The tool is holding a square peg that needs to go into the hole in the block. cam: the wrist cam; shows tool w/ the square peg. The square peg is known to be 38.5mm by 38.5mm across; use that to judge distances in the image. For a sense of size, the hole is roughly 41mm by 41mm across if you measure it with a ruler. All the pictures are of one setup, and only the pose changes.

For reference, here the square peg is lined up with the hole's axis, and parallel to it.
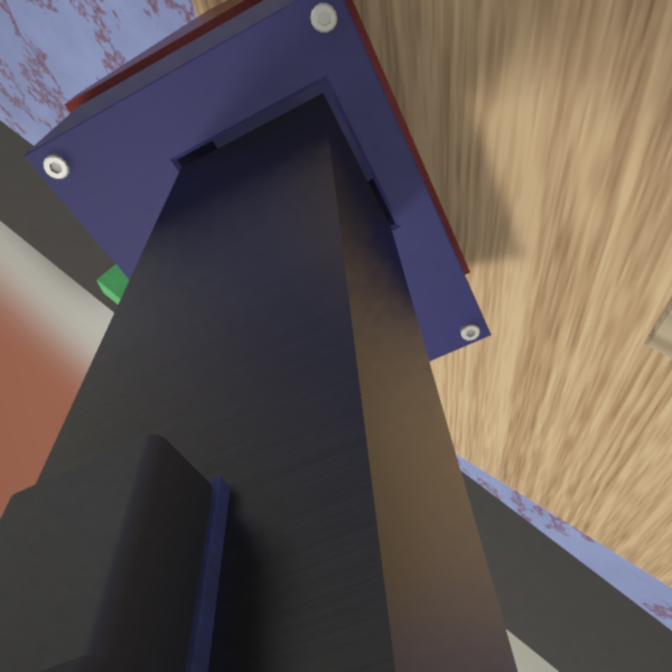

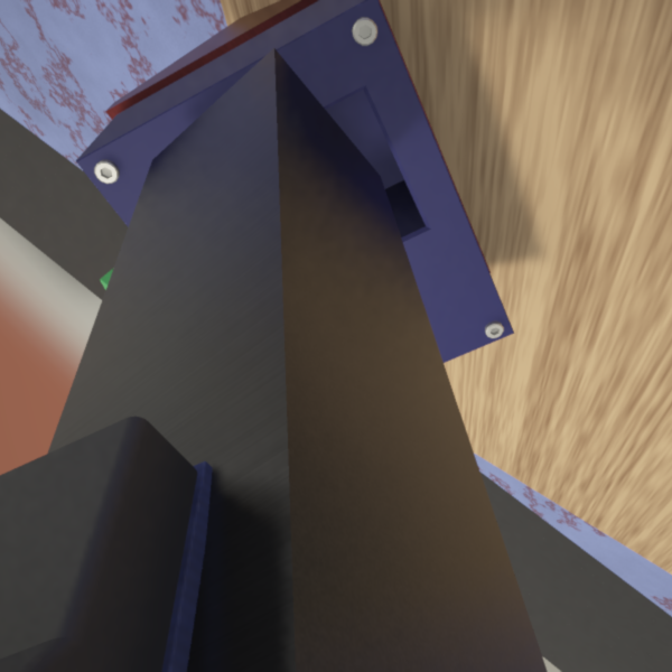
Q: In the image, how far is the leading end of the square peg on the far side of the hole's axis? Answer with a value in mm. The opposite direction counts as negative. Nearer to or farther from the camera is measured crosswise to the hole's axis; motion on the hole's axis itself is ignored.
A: -11.3
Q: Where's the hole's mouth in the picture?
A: [327, 198]
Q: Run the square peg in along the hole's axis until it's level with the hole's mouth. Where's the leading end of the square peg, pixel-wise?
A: [271, 154]

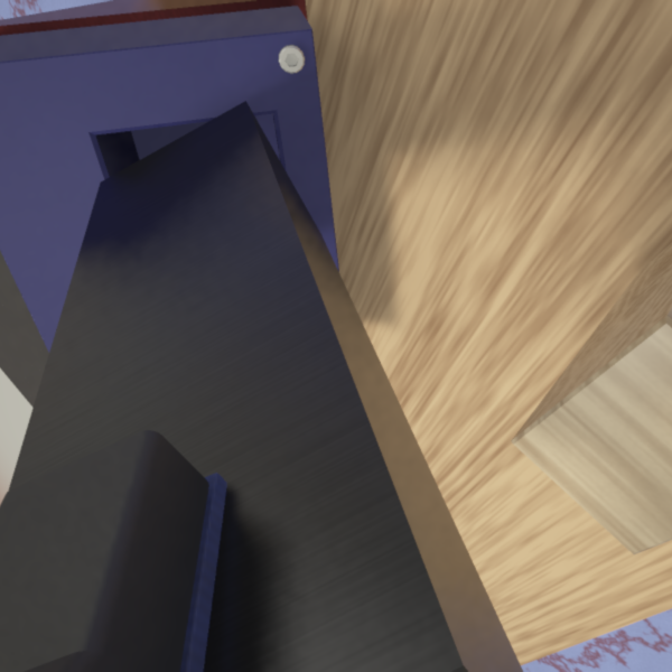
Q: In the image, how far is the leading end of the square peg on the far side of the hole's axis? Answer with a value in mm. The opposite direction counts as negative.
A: -1.1
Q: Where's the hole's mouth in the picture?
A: [205, 207]
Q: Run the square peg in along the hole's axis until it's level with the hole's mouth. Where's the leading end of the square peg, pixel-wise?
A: [218, 205]

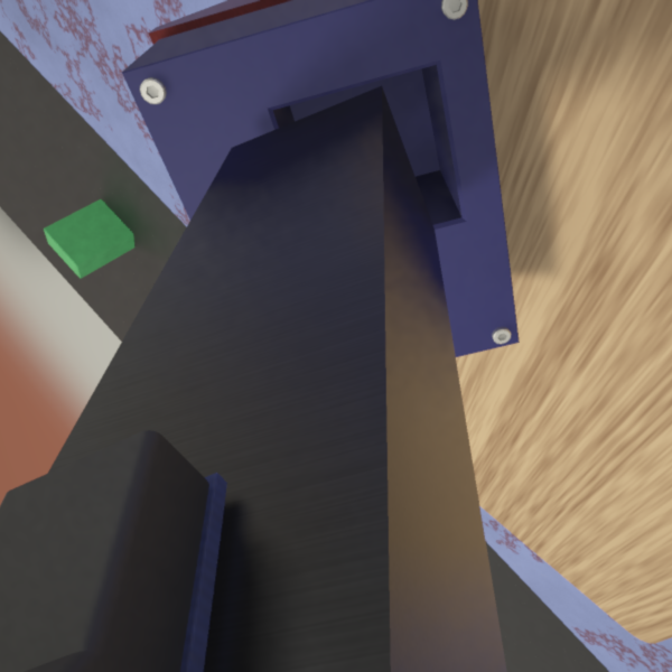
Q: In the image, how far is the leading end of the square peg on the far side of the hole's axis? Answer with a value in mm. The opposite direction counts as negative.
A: 0.9
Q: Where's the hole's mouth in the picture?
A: [373, 168]
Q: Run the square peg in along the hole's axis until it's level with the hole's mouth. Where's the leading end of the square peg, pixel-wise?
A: [336, 177]

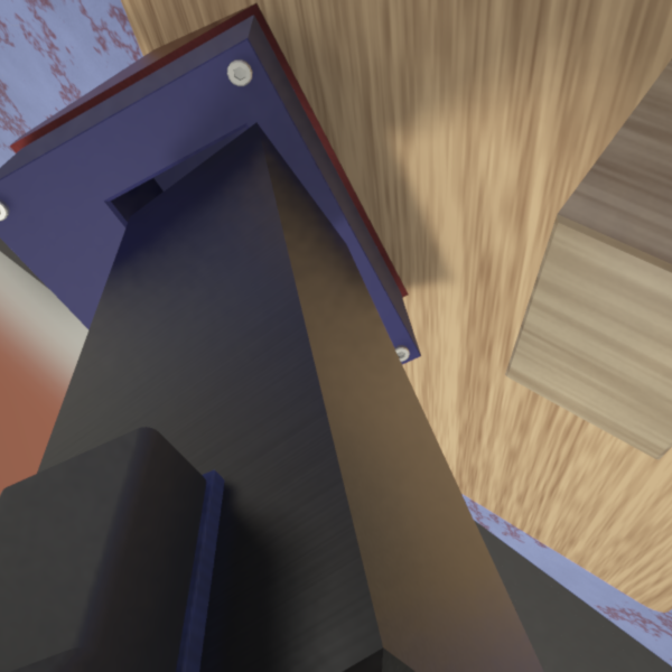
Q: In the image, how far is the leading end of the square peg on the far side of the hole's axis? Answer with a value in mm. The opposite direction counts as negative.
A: -6.4
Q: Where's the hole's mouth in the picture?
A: [221, 231]
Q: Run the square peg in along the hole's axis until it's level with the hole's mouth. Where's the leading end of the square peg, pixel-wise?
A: [245, 213]

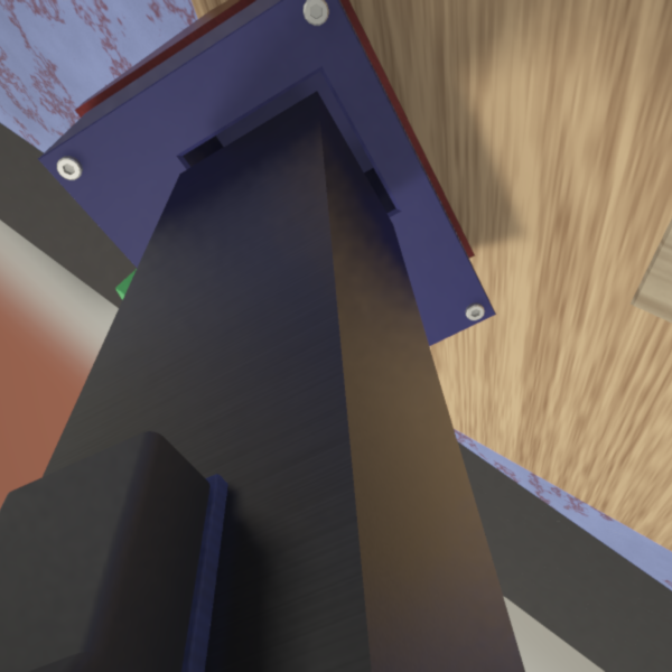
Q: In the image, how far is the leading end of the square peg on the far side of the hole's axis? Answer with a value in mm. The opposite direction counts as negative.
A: 0.1
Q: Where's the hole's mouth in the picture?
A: [293, 184]
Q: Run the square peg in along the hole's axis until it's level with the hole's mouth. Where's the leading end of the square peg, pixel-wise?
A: [291, 184]

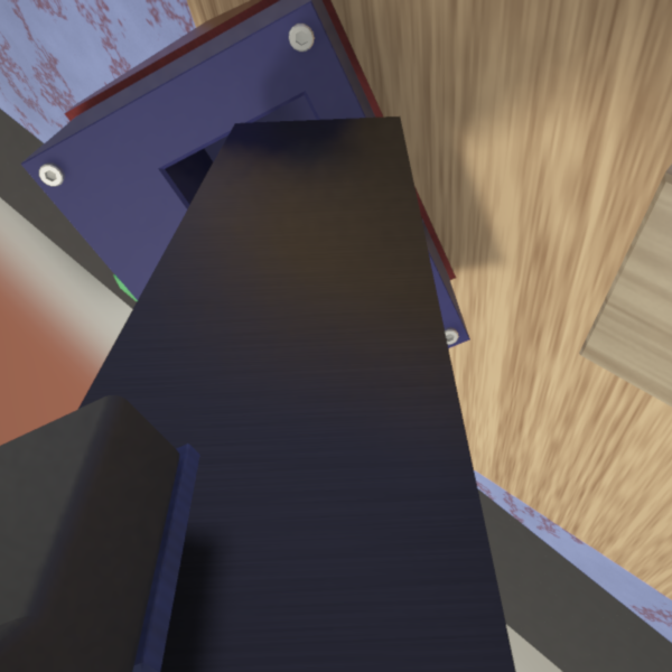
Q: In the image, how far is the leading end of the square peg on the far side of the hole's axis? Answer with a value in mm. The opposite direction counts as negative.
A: -7.2
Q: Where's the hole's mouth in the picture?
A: [273, 203]
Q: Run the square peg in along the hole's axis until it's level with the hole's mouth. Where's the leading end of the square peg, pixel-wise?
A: [324, 183]

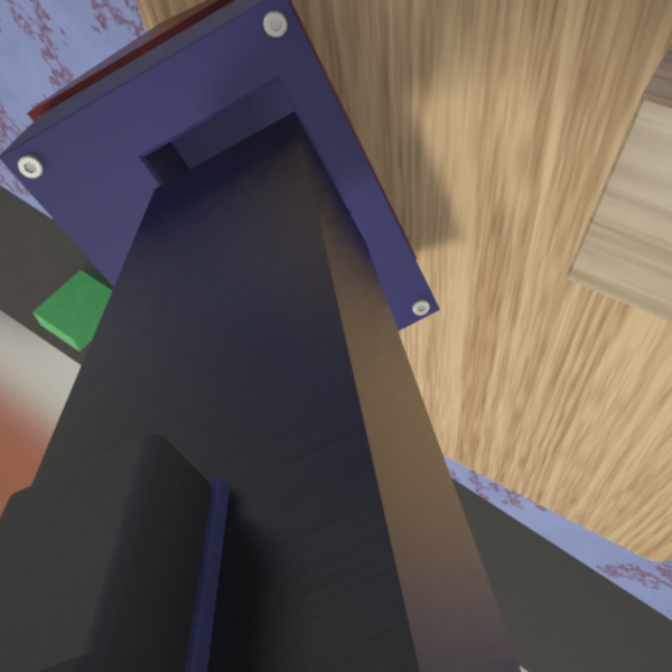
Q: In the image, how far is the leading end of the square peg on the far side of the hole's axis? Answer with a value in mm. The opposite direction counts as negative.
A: 1.1
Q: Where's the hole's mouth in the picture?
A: [252, 185]
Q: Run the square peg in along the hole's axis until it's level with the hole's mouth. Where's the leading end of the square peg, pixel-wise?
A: [262, 188]
